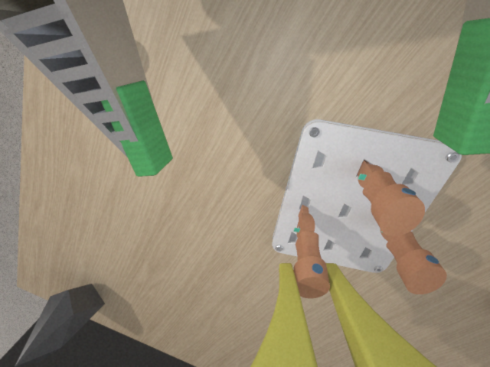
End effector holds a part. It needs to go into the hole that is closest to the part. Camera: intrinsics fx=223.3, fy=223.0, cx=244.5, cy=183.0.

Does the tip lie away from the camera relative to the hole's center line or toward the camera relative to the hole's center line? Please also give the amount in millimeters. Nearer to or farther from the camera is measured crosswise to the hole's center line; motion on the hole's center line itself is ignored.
away, 1.2 mm
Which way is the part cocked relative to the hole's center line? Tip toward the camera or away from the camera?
toward
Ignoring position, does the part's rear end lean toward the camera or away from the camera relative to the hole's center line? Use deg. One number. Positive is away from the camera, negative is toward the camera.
+9
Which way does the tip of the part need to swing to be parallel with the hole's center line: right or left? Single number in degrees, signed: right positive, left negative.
-1
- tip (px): [303, 210]
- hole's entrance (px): [305, 203]
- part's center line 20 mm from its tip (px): [306, 236]
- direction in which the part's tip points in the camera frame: [0.13, -0.61, 0.78]
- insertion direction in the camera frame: [0.14, -0.48, 0.86]
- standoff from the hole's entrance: 4.5 mm
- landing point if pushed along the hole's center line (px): [302, 205]
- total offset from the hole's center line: 2.0 mm
